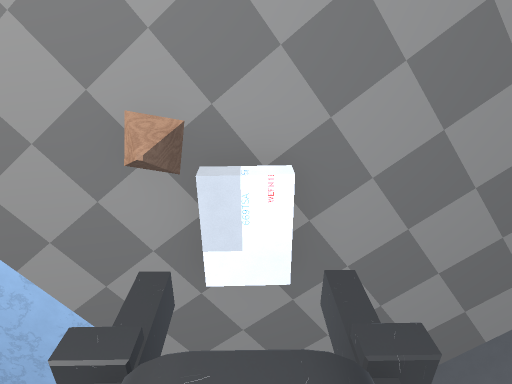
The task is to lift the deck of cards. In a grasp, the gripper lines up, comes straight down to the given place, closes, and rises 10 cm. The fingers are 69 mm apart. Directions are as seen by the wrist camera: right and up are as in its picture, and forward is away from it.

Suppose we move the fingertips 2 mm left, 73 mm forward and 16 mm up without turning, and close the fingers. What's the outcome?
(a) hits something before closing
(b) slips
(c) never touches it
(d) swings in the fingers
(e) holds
e

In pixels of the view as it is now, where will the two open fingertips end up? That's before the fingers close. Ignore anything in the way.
(197, 231) and (296, 231)
